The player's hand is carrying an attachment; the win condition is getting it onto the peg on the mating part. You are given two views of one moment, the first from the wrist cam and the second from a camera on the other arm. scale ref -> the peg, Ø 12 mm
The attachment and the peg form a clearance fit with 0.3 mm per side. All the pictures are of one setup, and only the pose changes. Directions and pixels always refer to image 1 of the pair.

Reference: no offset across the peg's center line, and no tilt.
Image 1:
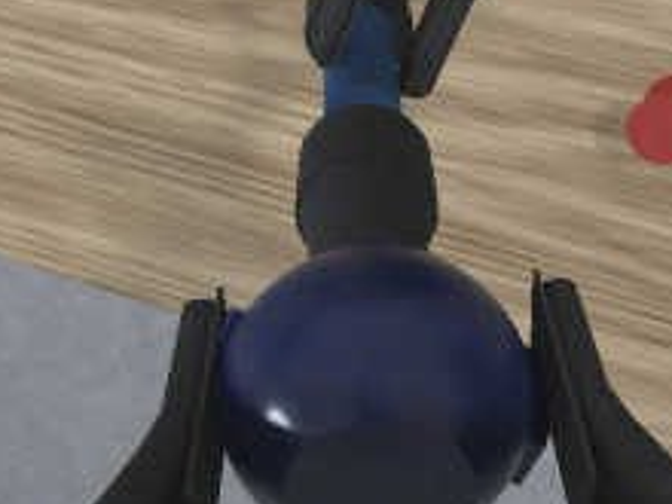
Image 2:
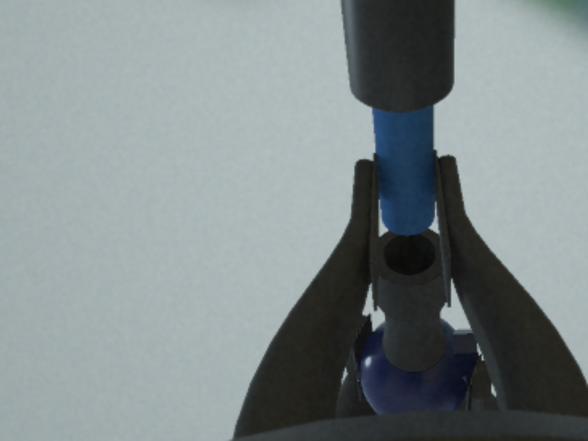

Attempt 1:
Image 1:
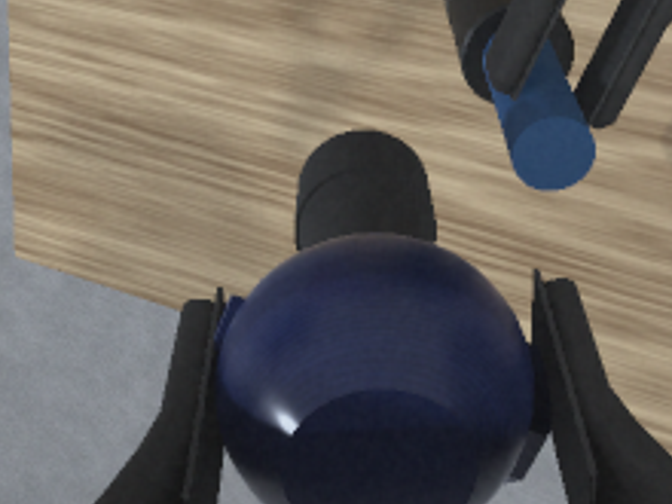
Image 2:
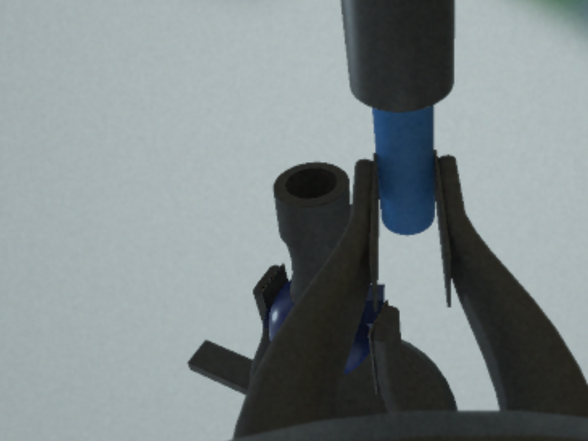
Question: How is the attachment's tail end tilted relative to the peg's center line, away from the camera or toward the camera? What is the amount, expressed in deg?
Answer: toward, 6°
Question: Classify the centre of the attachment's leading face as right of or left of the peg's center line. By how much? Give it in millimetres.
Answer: left, 27.2 mm
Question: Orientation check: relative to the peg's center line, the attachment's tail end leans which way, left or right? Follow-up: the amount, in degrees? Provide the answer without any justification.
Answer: right, 2°
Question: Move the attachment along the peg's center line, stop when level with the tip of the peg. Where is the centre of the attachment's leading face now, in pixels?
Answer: [363, 183]
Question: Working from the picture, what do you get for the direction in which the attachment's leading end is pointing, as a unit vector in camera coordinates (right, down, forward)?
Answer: [-0.04, -0.41, 0.91]
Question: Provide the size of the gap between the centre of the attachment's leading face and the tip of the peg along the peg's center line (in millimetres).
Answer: 1.8 mm
